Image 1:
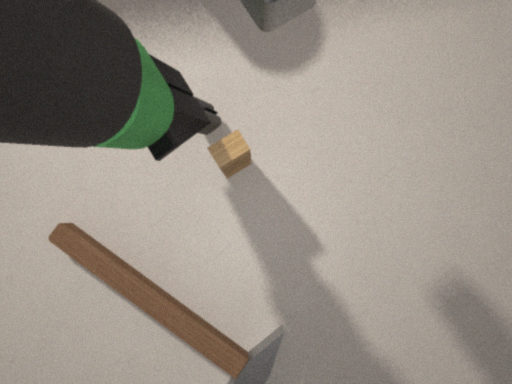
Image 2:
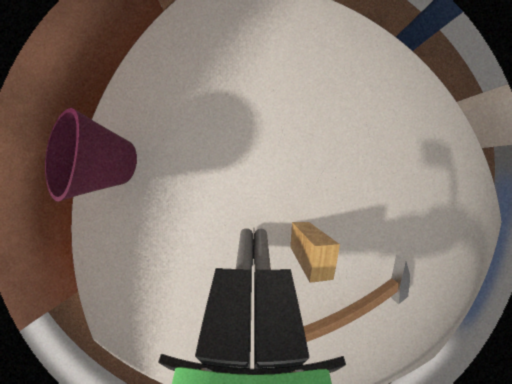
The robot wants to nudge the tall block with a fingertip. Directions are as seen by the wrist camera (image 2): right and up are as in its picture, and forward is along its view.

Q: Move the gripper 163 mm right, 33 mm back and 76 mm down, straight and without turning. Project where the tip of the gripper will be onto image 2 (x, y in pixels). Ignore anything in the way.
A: [395, 294]

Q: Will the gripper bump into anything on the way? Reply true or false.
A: true

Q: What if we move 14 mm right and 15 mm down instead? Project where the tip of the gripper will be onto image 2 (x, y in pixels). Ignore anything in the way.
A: [267, 251]

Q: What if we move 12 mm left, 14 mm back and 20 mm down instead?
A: [239, 262]

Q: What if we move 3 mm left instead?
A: [250, 237]

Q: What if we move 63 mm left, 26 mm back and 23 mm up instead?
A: [177, 215]
